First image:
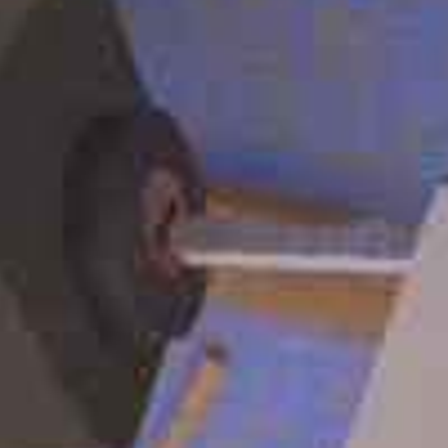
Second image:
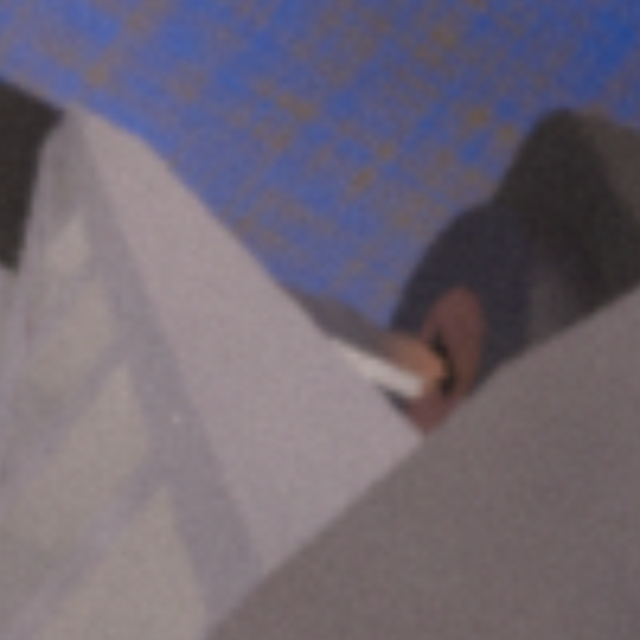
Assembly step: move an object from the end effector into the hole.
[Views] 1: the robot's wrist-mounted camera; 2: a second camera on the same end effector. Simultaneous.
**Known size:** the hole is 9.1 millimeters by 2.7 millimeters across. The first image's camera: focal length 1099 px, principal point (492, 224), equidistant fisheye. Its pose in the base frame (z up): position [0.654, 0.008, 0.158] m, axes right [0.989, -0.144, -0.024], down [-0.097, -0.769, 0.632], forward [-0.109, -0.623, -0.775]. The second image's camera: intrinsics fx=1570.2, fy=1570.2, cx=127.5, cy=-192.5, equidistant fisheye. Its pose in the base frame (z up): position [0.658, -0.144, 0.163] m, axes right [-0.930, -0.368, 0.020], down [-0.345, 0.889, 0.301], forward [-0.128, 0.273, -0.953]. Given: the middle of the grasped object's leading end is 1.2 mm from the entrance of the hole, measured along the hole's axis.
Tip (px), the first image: (171, 234)
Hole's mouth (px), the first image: (166, 223)
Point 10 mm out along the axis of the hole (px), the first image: (237, 215)
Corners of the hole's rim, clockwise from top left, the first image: (172, 193), (178, 209), (161, 253), (154, 237)
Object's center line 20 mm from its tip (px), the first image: (323, 240)
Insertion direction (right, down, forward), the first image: [-0.99, 0.10, 0.11]
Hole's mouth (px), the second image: (442, 363)
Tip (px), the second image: (436, 374)
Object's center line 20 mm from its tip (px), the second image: (250, 288)
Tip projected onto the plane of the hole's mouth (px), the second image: (448, 378)
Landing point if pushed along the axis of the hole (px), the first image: (162, 235)

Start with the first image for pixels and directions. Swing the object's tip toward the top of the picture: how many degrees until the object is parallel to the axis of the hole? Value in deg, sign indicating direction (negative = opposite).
-8

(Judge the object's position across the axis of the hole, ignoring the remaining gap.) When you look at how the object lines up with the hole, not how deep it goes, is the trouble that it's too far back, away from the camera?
No

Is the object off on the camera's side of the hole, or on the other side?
the camera's side

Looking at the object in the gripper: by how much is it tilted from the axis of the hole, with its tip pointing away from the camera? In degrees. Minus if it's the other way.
-6

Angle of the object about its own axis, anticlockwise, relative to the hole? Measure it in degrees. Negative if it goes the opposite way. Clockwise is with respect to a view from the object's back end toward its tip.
2

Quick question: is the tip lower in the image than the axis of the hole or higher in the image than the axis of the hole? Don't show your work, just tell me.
Lower

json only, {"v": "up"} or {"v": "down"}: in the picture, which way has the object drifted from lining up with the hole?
{"v": "down"}

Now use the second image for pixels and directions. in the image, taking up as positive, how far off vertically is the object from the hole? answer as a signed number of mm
-1.2 mm

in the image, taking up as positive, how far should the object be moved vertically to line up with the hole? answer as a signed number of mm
+1.2 mm
